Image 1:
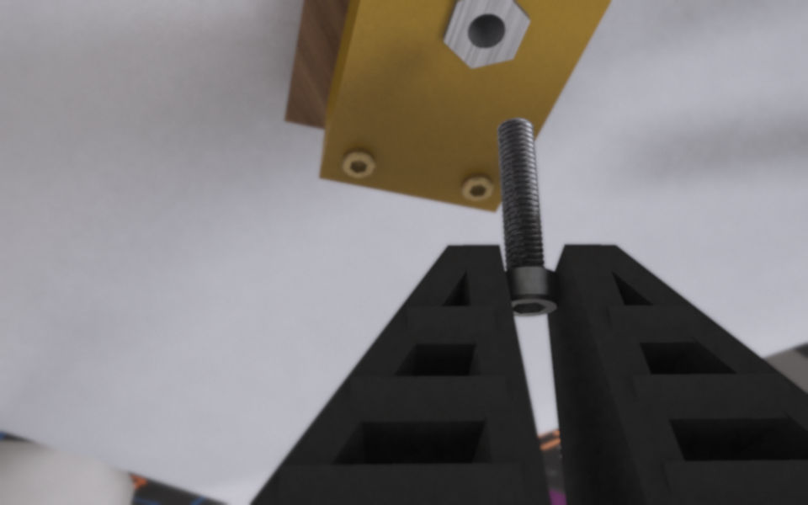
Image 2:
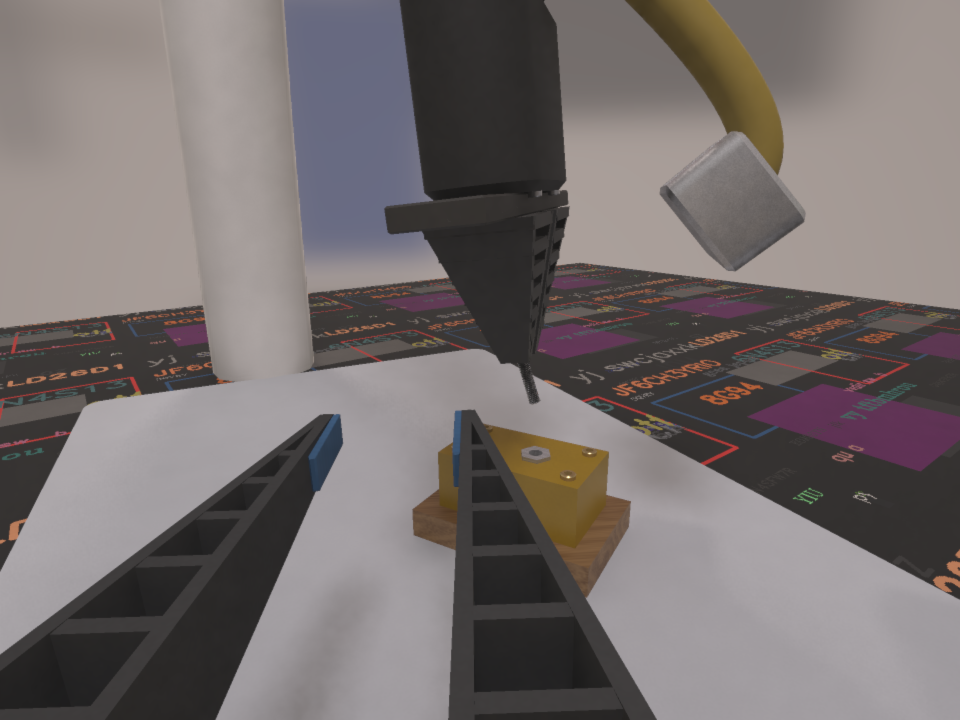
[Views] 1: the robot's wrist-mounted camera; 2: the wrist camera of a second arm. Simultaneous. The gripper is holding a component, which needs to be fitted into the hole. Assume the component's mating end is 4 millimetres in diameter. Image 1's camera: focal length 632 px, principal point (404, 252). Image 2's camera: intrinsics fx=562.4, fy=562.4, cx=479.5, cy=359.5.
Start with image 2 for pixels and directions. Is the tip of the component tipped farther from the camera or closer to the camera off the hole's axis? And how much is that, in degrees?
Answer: 4° closer
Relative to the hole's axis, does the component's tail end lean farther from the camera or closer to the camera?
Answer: Farther
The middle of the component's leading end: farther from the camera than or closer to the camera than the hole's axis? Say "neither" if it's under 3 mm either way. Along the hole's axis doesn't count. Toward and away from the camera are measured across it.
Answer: neither
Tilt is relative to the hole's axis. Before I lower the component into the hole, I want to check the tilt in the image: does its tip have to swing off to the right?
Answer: No
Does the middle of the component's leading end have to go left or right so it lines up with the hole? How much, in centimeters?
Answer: 0.06 cm right
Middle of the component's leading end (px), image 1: (515, 127)
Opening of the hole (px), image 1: (486, 31)
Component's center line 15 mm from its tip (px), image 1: (524, 252)
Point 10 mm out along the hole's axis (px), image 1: (494, 75)
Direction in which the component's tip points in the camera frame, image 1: [0.01, -0.92, 0.40]
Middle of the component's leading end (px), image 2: (535, 402)
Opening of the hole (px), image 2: (535, 452)
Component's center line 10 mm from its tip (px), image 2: (526, 375)
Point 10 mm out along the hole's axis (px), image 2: (536, 426)
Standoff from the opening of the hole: 1.96 cm
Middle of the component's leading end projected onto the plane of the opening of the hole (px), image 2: (534, 454)
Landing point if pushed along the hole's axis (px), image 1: (496, 34)
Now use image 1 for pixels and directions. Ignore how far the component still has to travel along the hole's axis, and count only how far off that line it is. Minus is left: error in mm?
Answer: 1.2 mm
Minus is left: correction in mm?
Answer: -1.2 mm
